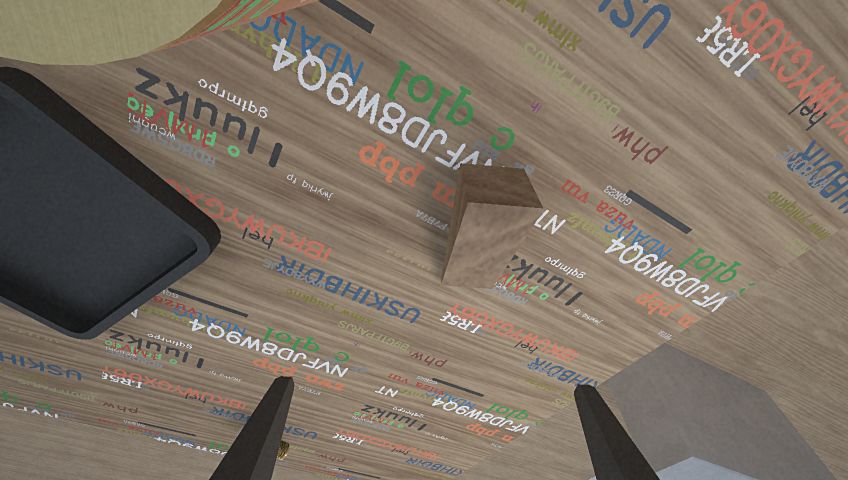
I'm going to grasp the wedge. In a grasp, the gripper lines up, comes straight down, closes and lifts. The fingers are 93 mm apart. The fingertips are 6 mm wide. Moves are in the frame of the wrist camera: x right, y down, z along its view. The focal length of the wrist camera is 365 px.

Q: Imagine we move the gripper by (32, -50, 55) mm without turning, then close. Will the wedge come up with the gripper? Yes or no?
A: Yes

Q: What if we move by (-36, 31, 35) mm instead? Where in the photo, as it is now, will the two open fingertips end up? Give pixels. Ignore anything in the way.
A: (239, 422) and (458, 427)

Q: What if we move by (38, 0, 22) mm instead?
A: (413, 358) and (649, 364)

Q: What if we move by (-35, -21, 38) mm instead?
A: (243, 296) and (458, 303)

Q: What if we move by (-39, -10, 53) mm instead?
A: (250, 314) and (447, 321)
